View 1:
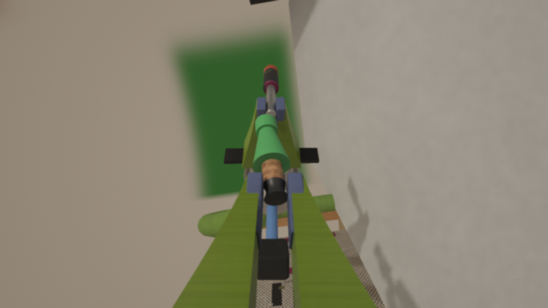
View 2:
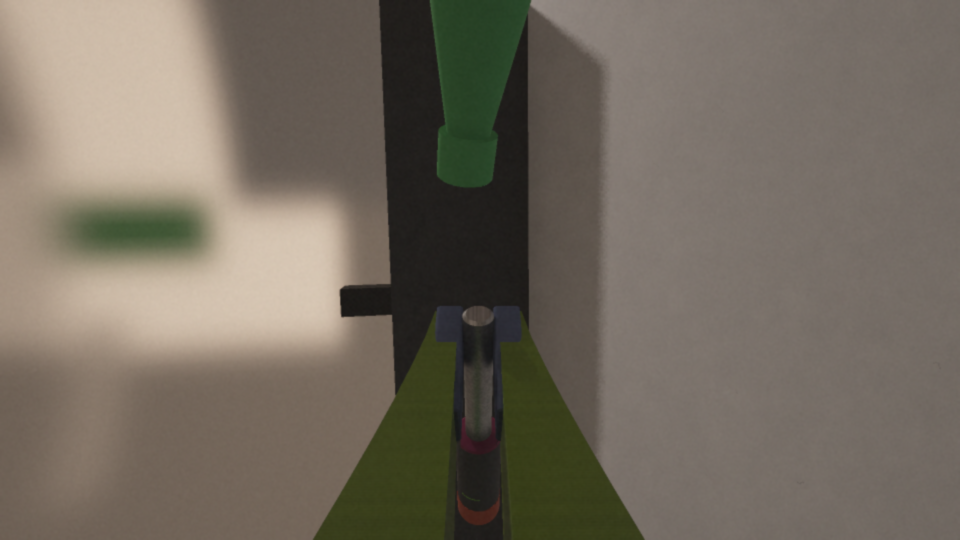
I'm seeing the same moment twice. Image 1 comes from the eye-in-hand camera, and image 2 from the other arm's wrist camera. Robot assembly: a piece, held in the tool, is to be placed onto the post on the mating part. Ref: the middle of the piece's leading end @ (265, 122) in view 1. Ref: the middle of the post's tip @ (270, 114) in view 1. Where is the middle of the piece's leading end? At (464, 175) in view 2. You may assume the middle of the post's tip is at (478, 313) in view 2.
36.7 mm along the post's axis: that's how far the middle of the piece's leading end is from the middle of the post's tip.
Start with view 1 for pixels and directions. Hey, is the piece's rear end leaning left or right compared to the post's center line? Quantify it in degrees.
right, 6 deg

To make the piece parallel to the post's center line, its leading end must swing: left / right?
right

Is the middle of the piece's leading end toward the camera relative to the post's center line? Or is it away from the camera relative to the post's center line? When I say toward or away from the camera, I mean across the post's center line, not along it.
toward

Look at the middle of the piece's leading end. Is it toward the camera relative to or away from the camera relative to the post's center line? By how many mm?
toward, 15 mm

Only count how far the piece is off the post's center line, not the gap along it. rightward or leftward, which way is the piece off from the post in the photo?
leftward

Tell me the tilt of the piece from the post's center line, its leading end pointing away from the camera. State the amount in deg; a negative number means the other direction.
-4

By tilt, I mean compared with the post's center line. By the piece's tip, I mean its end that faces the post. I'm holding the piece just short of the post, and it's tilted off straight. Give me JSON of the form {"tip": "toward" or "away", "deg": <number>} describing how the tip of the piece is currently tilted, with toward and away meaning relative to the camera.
{"tip": "toward", "deg": 4}

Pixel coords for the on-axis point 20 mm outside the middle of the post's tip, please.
(270, 127)

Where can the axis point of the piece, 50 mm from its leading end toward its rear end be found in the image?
(272, 174)

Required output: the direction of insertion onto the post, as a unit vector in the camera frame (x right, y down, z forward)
[-0.01, -0.65, 0.76]

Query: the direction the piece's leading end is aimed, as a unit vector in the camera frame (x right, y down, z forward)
[-0.11, -0.70, 0.70]

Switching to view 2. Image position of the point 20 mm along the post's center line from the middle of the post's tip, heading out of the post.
(478, 254)

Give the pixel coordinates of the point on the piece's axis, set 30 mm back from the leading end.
(474, 56)

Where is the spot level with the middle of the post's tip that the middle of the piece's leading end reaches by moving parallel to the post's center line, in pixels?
(466, 284)

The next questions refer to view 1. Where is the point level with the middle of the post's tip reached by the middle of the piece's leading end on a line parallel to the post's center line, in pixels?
(266, 99)

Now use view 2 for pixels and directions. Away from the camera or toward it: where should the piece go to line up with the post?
Toward it
